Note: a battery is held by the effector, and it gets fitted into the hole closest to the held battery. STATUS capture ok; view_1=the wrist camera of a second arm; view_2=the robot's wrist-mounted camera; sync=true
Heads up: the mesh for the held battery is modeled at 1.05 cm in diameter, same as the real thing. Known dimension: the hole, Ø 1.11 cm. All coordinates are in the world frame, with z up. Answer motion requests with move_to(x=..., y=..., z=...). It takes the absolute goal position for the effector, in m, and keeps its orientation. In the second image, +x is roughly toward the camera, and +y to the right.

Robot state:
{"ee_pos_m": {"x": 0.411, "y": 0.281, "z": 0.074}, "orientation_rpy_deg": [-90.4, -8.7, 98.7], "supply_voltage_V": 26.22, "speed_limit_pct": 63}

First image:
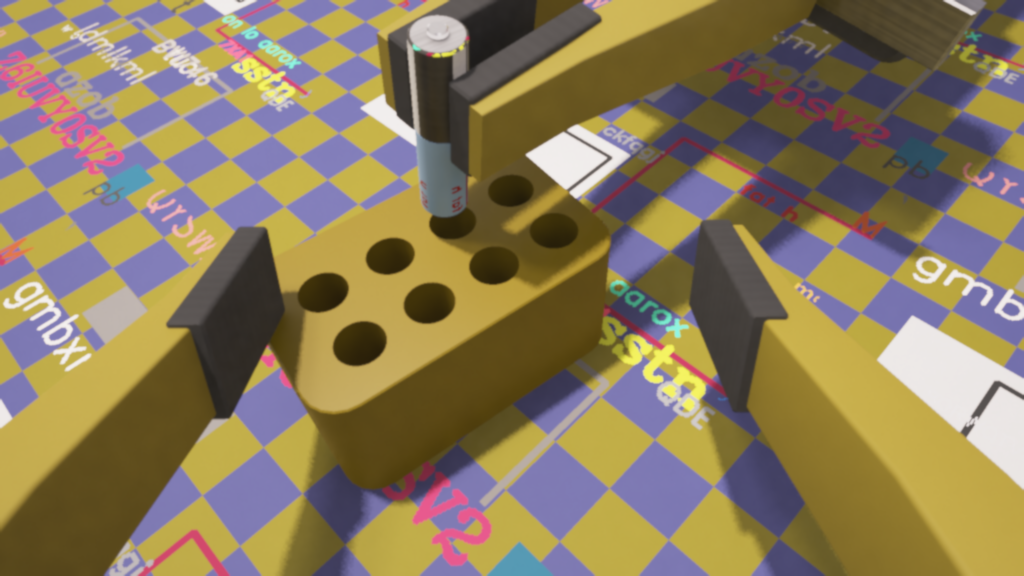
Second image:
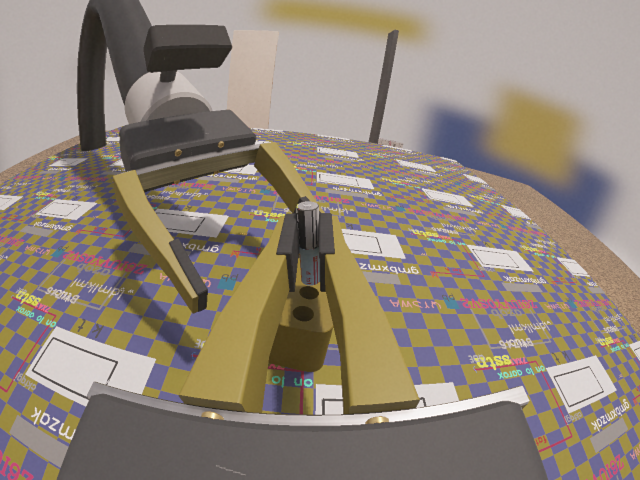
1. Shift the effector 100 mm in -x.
move_to(x=0.311, y=0.281, z=0.074)
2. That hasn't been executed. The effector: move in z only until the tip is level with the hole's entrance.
move_to(x=0.411, y=0.281, z=0.066)
